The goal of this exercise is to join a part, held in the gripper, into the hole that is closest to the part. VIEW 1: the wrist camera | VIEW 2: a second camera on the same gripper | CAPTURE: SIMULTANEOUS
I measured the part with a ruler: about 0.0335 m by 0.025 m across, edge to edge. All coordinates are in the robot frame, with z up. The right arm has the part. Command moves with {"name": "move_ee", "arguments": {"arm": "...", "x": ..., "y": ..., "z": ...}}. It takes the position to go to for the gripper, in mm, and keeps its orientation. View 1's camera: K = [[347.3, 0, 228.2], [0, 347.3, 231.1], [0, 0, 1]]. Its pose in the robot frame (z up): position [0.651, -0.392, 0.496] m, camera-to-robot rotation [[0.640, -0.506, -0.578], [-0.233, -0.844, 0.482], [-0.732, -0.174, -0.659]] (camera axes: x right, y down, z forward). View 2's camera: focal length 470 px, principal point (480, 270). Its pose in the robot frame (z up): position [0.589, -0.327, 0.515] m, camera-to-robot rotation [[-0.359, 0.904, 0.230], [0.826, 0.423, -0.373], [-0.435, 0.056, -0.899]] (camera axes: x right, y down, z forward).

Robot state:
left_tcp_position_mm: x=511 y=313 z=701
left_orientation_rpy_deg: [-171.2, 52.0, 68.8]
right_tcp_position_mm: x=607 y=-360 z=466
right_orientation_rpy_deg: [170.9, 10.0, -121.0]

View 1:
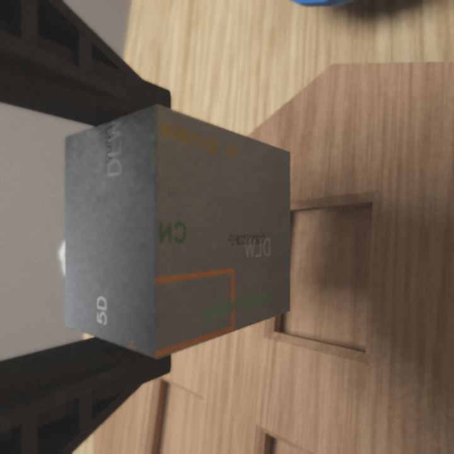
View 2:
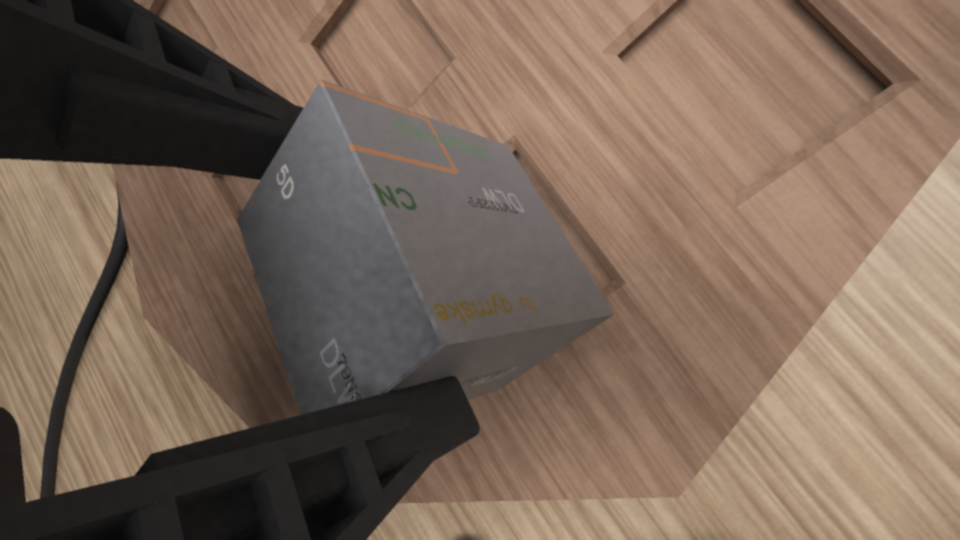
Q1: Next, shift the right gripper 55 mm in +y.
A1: {"name": "move_ee", "arguments": {"arm": "right", "x": 607, "y": -305, "z": 466}}
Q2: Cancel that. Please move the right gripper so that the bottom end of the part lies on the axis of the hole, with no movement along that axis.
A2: {"name": "move_ee", "arguments": {"arm": "right", "x": 608, "y": -368, "z": 466}}
